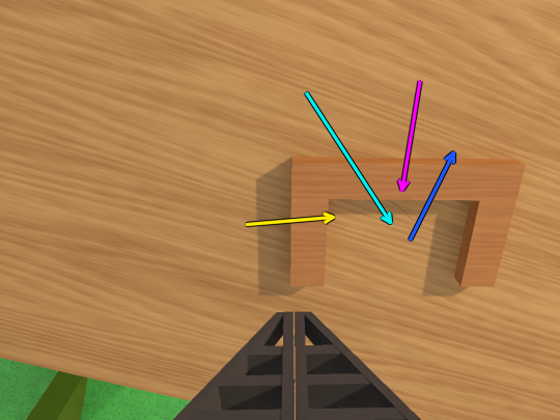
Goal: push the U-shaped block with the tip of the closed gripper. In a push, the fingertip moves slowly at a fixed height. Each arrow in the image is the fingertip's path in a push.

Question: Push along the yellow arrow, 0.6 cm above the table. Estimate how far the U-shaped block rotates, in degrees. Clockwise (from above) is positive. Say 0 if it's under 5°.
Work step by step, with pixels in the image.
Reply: The push goes from [246, 224] to [333, 217].
In the image, it goes mostly right.
The center of mass is at [400, 209].
The push's line passes through the center of mass.
Pushing right, through the center of mass, slides it with almost no turn.
Answer: 0
